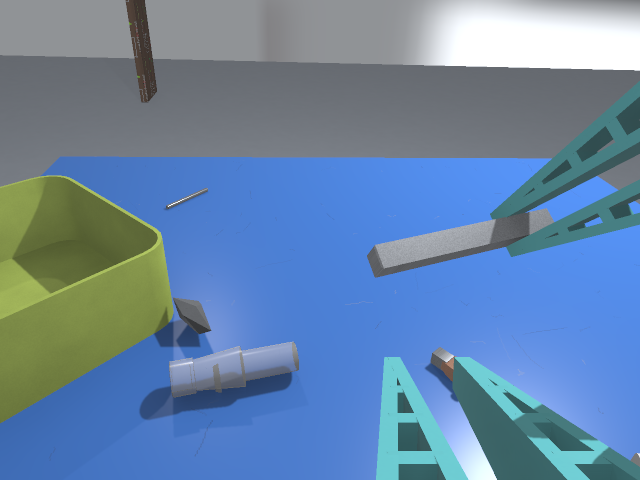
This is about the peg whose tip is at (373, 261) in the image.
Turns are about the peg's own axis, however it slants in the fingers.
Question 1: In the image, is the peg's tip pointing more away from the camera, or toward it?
Toward
